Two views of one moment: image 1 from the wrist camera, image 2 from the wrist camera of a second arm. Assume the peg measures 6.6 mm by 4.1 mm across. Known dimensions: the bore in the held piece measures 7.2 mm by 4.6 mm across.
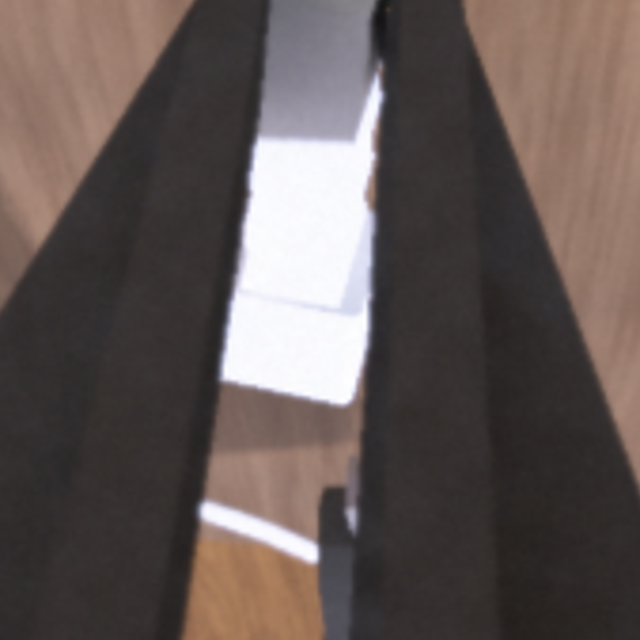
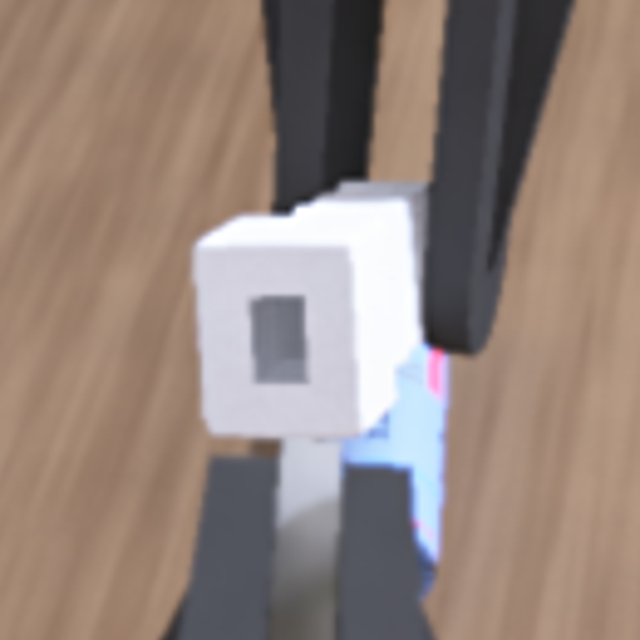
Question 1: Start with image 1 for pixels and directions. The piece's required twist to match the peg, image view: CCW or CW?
CCW
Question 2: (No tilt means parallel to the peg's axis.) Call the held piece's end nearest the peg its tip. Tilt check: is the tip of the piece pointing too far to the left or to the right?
left
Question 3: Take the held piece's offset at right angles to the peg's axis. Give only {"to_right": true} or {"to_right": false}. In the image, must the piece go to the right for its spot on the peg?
{"to_right": true}
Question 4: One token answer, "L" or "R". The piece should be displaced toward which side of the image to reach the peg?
R
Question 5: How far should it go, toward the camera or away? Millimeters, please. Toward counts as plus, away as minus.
+1 mm
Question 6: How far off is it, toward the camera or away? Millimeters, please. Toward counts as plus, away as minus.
-1 mm
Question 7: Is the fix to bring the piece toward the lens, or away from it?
Toward the lens, 1 mm.
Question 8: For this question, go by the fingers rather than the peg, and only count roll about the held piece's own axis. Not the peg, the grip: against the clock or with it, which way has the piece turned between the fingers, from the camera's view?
with
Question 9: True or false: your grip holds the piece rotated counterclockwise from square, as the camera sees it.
False
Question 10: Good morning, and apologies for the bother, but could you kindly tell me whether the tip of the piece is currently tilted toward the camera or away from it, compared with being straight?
Toward
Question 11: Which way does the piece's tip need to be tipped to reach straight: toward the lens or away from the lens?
Away from the lens, by 6°.
